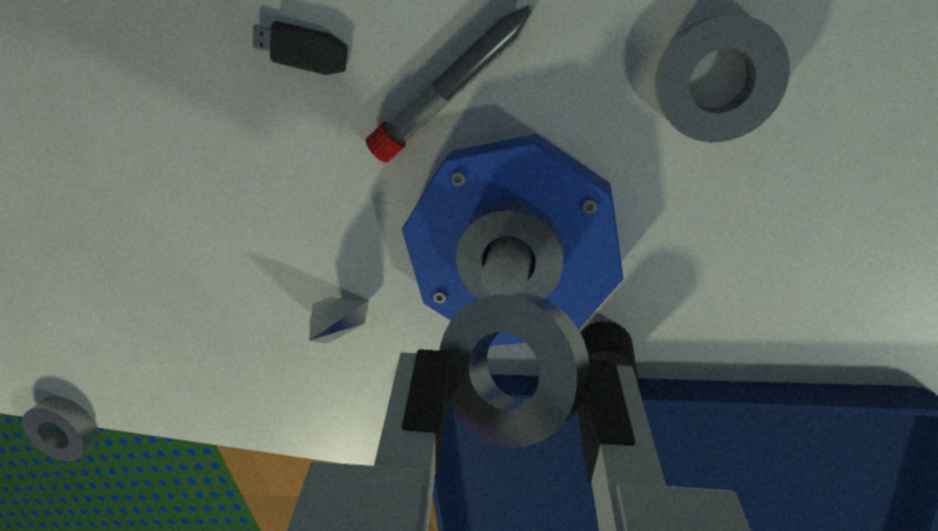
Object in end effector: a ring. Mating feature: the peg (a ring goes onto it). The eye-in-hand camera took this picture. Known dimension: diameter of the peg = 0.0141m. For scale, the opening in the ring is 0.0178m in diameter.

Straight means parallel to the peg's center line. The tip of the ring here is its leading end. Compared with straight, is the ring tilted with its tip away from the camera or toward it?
It's tilted with its tip away from the camera.
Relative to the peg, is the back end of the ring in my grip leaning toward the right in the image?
No
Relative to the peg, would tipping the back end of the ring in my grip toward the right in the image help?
Yes
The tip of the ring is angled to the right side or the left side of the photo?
It is angled to the right side.
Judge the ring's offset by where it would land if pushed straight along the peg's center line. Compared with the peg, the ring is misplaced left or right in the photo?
Right
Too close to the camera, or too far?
Too far.
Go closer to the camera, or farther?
Closer.
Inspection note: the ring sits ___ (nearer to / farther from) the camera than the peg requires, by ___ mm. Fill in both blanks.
Farther from, 3 mm
